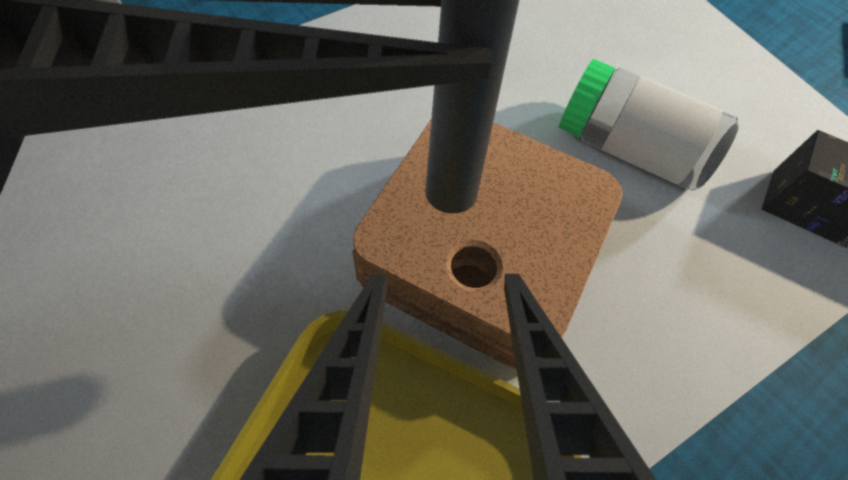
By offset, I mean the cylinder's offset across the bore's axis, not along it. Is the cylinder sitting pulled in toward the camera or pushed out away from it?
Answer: Pushed out away from the camera, 1 mm.

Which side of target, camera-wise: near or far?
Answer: Far.

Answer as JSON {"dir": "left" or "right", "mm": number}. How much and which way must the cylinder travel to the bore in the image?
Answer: {"dir": "right", "mm": 14}

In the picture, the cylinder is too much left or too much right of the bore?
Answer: Too much left

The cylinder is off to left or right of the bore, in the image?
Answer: Left

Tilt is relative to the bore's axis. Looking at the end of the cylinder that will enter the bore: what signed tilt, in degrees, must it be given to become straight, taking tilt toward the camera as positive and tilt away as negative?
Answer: -6°
